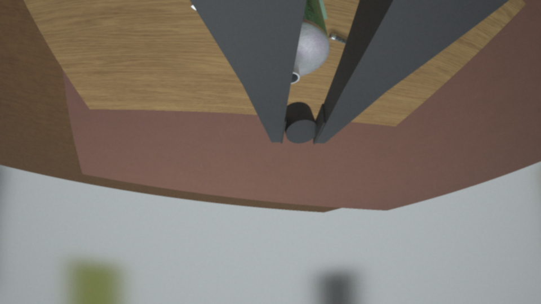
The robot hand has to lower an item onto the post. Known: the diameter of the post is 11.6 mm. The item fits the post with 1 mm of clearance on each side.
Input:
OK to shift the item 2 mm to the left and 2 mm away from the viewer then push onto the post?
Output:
No. That move goes the wrong way. Tilt the item's back end 8.2° to the left and 18.0° away from the viewer, pivoting on its leading end. Shift the item 2 mm to the left and 2 mm toward the viewer. Then push it straight on.

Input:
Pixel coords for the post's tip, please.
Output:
(290, 78)

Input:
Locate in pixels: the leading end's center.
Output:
(296, 113)

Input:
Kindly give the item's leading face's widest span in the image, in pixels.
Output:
30

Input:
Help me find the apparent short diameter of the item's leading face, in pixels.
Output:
22

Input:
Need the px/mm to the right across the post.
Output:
1.7

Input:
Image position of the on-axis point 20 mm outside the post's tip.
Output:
(292, 107)

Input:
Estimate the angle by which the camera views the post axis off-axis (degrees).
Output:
52.5

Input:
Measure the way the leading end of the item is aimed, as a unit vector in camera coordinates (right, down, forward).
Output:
[-0.13, -0.75, 0.65]

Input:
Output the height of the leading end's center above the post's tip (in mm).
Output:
22

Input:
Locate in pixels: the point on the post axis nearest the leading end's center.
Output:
(292, 111)

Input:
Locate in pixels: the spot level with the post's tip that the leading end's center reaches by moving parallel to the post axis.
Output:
(293, 80)
